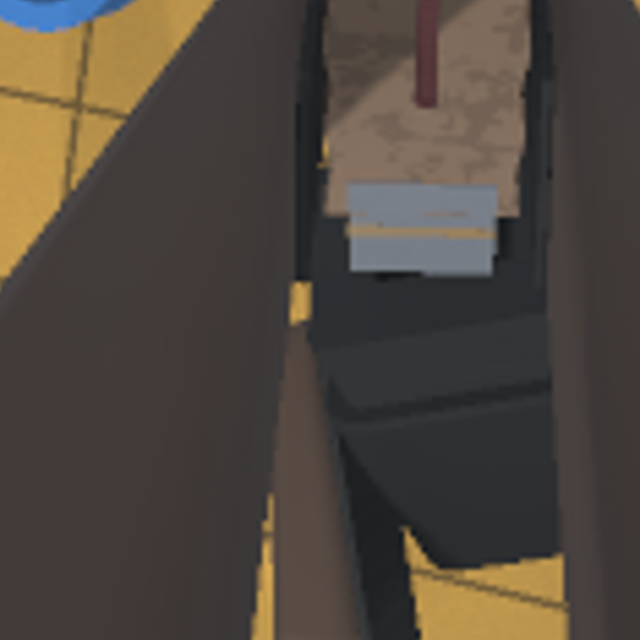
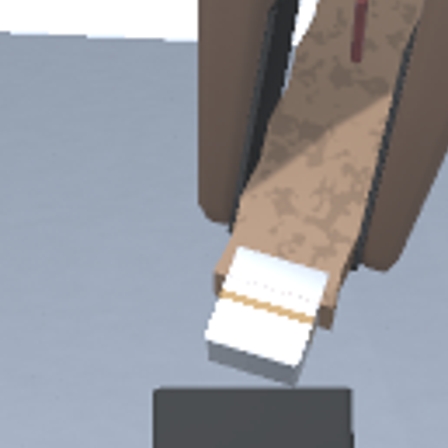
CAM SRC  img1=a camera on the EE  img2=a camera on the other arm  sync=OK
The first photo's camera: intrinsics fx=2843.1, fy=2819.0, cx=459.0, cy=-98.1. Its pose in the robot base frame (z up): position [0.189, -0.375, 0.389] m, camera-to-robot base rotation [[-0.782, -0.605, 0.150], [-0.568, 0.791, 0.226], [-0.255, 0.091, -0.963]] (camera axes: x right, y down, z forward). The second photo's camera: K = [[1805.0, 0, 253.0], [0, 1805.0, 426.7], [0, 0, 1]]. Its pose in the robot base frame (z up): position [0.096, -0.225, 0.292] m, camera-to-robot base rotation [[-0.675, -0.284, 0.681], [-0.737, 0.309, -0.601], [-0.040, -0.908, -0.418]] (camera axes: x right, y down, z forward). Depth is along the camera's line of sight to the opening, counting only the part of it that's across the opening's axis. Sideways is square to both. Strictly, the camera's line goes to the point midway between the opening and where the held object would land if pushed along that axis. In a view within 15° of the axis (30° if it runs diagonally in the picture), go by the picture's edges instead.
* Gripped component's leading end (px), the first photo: (421, 237)
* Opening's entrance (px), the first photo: (442, 233)
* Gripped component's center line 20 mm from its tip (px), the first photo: (427, 30)
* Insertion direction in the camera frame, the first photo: [0.30, 0.62, 0.73]
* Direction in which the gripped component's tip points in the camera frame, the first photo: [-0.03, 0.65, 0.76]
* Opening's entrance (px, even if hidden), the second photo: (251, 414)
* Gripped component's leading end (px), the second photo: (250, 363)
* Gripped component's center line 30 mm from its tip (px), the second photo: (354, 74)
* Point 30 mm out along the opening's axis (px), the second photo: (247, 109)
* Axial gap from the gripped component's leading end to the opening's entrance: 3.8 mm
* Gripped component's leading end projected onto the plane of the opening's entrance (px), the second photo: (251, 404)
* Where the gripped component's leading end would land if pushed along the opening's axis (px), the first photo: (441, 270)
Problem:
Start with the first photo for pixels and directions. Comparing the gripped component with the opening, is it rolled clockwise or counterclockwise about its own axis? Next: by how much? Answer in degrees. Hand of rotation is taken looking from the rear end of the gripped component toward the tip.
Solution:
Clockwise, 1°
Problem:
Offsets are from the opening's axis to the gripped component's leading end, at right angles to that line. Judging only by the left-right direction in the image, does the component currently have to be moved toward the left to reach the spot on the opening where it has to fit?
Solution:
No
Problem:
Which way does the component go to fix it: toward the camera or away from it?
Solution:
Away from the camera, 2.4 mm.
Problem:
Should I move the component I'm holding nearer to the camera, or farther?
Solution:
I should move it farther.
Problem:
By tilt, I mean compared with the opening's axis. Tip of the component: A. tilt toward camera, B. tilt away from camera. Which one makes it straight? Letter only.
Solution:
A
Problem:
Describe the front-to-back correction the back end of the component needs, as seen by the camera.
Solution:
Leaning away from the camera
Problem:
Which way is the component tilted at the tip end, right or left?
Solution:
Left
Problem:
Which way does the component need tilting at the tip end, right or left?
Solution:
Right
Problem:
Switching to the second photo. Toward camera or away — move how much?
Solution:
2.6 mm away from the camera.
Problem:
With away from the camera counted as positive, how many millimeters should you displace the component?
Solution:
2.6 mm
